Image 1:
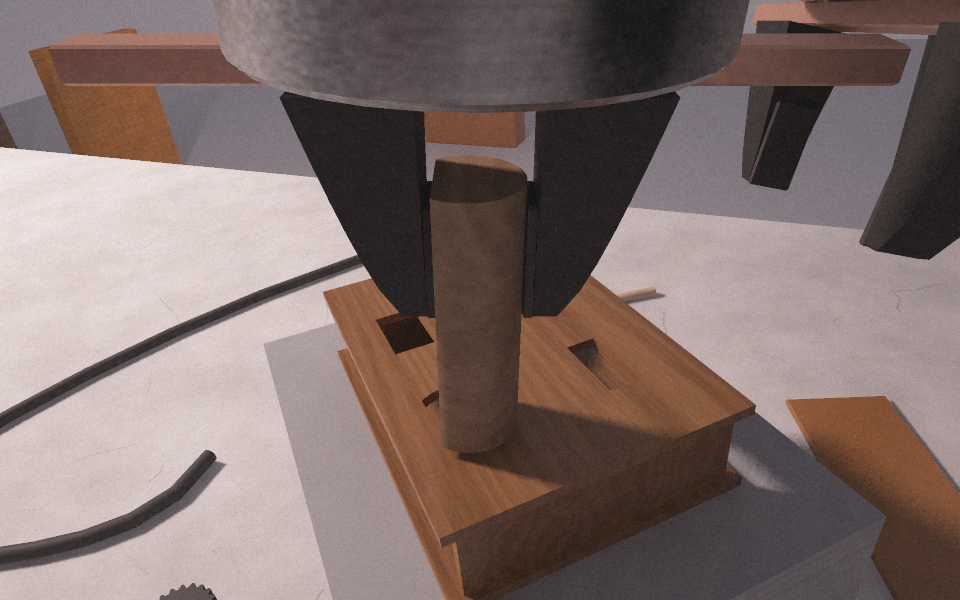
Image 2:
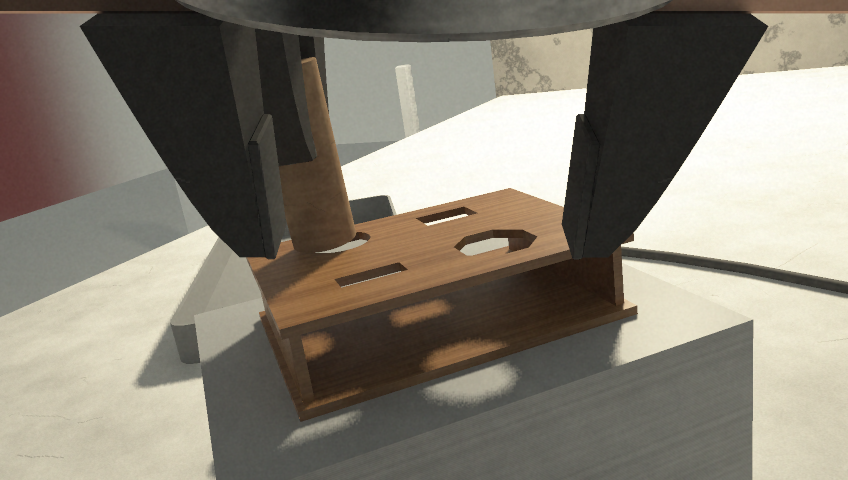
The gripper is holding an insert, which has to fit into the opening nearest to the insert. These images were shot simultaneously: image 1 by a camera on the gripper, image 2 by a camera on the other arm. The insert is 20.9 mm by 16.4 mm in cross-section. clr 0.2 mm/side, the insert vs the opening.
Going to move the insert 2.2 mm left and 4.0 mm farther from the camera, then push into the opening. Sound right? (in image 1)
No. Swing the insert's back end 4° left and 2° farther from the camera, pivoting on its bottom. Twist it 24° counterclockwise, as seen from its back end. Then make that move, and guide it straight in.
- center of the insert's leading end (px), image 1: [470, 417]
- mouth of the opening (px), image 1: [459, 414]
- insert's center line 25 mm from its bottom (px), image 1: [468, 326]
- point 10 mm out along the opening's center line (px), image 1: [455, 380]
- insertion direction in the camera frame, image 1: [0.08, 0.84, 0.53]
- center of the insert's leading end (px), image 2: [324, 239]
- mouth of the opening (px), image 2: [338, 242]
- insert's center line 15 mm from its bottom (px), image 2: [314, 196]
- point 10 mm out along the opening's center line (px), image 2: [333, 213]
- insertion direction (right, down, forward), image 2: [0.14, 0.94, 0.30]
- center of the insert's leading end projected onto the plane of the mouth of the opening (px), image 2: [326, 245]
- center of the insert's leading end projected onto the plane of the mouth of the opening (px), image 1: [470, 425]

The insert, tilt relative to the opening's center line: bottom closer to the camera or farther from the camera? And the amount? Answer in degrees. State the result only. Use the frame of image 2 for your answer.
4° farther

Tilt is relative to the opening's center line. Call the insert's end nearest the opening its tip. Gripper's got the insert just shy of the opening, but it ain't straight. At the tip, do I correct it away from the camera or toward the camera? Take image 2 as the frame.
Toward
